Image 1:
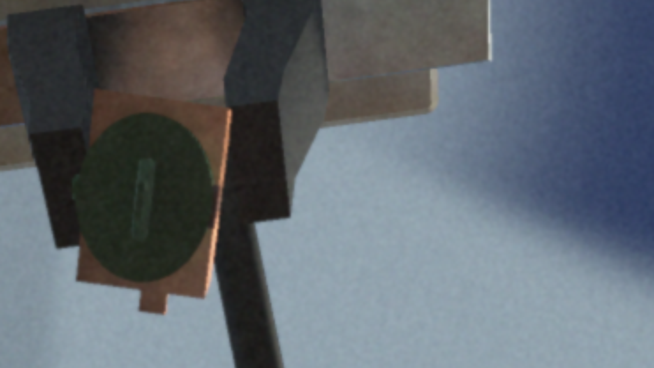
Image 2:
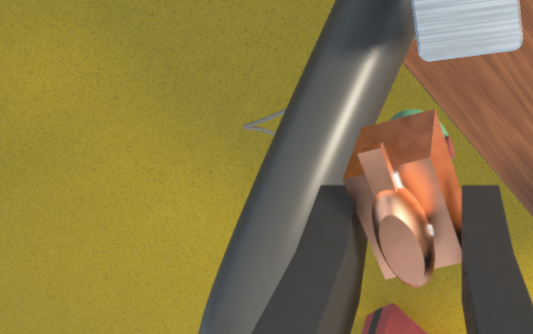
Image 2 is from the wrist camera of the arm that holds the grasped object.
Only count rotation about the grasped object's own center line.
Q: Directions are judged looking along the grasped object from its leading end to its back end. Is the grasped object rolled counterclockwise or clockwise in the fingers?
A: clockwise
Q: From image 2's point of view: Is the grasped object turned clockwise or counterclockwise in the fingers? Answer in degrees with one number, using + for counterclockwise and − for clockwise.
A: 15
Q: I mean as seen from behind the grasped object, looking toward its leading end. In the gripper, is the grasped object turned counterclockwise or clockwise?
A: counterclockwise
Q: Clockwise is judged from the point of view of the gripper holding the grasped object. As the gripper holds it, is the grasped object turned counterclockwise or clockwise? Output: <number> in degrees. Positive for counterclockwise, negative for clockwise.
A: 15
